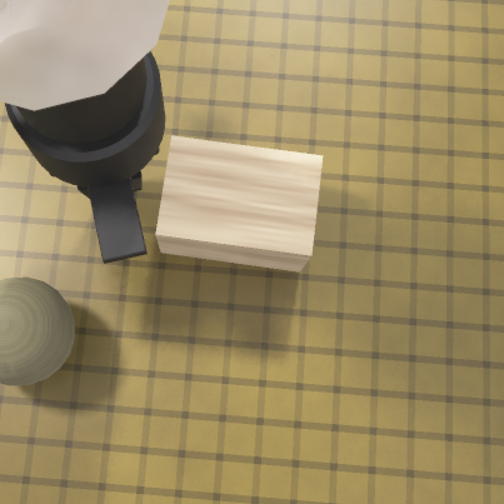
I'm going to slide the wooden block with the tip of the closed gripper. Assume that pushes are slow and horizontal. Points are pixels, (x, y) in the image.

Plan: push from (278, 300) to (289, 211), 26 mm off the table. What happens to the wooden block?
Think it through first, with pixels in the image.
In the image, it goes mostly up.
The center of mass is at (238, 206).
The push's line passes right of the center of mass.
Pushing up, right of the center of mass, turns it counterclockwise.
Answer: It slides, and turns counterclockwise by about 35° (seen from above).
